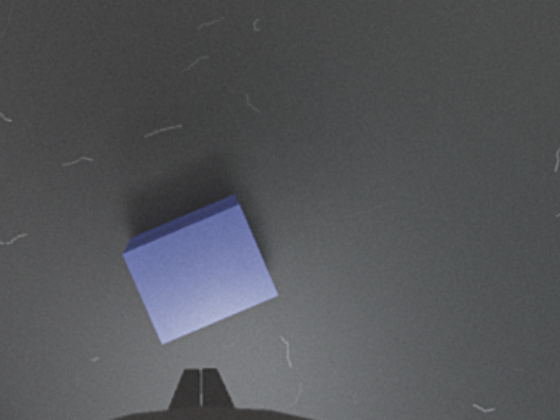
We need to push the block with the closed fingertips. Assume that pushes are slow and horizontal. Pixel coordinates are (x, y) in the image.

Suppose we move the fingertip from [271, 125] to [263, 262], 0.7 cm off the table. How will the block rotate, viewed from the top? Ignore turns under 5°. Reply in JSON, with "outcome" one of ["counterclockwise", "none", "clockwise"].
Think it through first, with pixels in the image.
In the image, it goes mostly down.
The center of mass is at [200, 265].
The push's line passes right of the center of mass.
Pushing down, right of the center of mass, turns it clockwise.
Answer: {"outcome": "clockwise"}
